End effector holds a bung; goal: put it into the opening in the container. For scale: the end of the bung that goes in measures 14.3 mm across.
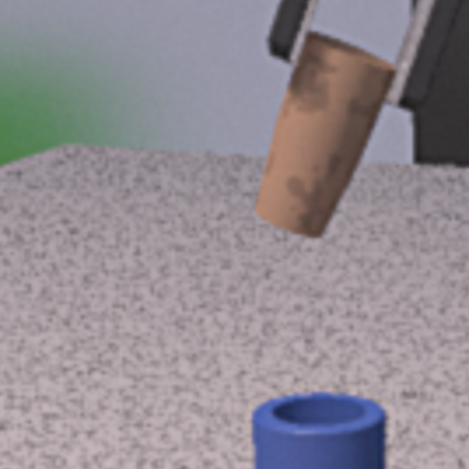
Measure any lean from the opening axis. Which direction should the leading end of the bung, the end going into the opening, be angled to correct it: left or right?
right

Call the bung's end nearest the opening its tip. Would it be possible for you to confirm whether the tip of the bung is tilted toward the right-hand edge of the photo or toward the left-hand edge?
It is tilted toward the left-hand edge.

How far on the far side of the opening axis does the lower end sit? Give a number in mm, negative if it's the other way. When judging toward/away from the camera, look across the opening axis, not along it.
8.5

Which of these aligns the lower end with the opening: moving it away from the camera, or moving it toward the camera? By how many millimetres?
Toward, 8.5 mm
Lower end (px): (289, 223)
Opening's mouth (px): (319, 411)
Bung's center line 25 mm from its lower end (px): (342, 77)
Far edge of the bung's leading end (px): (289, 215)
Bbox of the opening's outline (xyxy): [271, 397, 366, 425]

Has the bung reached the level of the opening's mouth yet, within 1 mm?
No
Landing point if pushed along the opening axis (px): (294, 396)
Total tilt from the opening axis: 21°
